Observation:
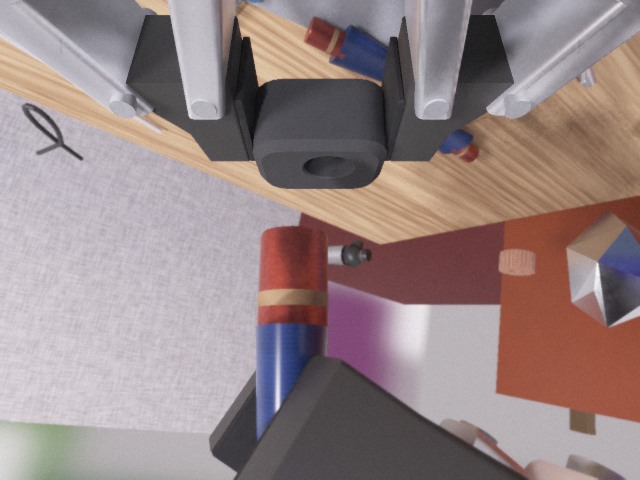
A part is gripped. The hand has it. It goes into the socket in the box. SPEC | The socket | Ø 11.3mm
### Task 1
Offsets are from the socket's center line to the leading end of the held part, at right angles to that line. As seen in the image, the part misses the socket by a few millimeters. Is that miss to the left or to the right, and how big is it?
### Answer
To the left, 6.4 mm

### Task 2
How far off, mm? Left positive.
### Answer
6.4 mm

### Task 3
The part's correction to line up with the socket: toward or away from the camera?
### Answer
Away
